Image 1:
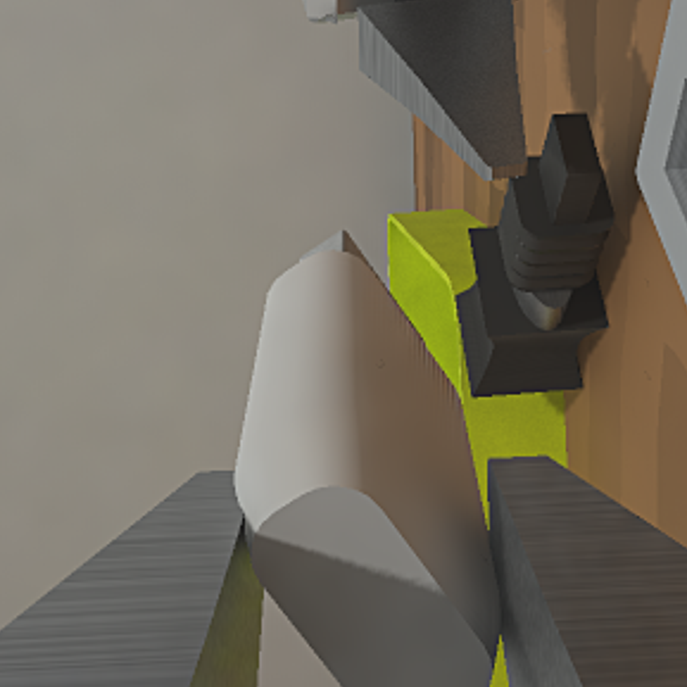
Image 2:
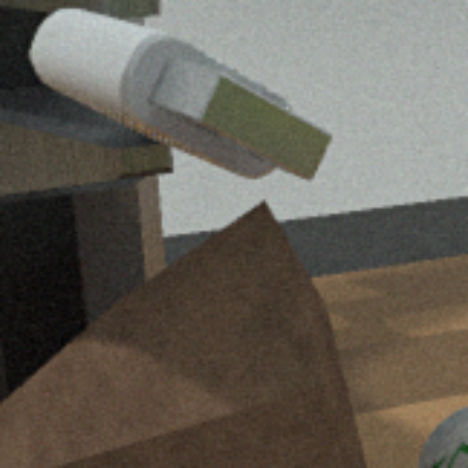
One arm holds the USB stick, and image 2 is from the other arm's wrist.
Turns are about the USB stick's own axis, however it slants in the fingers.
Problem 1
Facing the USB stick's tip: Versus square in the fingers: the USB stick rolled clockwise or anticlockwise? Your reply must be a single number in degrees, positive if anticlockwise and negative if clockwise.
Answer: -32
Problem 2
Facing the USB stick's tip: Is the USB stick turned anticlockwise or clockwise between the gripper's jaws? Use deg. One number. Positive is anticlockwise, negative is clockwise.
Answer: -32
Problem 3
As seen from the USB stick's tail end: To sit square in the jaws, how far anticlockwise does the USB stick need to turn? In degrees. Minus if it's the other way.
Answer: -32
